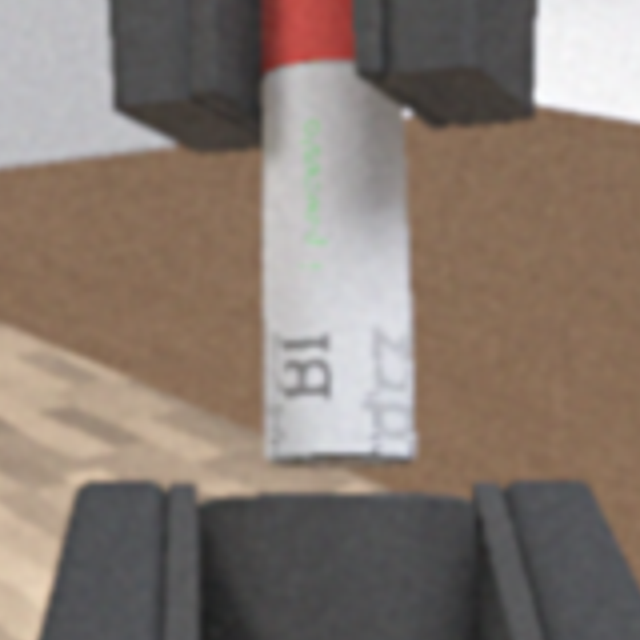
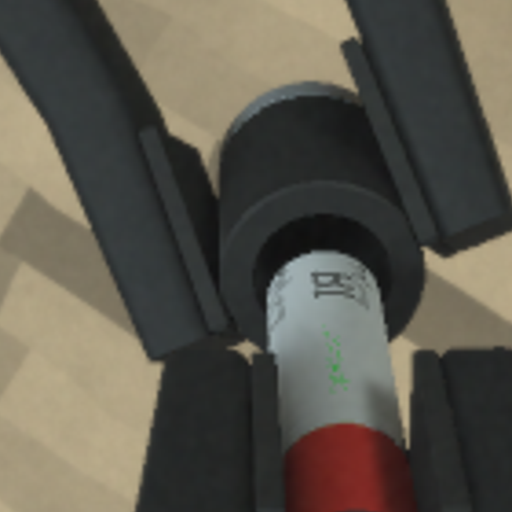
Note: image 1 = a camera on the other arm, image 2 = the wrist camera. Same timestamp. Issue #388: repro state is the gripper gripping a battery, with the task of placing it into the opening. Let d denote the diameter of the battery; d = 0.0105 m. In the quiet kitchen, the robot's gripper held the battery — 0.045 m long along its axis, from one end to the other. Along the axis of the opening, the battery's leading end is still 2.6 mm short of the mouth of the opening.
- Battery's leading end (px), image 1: (340, 464)
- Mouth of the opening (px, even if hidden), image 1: (334, 500)
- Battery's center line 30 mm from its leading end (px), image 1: (332, 59)
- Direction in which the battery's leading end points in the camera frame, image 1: [0.00, 0.96, -0.27]
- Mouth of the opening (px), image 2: (322, 277)
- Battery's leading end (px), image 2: (323, 300)
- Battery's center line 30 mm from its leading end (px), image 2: (345, 494)
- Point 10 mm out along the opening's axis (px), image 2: (328, 332)
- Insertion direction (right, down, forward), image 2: [-0.01, -0.32, 0.95]
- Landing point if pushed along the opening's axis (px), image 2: (321, 287)
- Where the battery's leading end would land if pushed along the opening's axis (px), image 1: (340, 500)
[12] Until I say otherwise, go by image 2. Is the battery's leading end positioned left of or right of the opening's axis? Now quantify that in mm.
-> Left, 0.2 mm
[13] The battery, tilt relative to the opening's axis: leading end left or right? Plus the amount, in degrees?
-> 0 deg
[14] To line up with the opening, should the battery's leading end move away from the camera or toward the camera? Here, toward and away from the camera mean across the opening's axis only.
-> Toward
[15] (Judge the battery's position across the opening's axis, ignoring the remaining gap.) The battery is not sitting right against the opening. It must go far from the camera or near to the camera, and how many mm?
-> Near to the camera, by 1.0 mm.
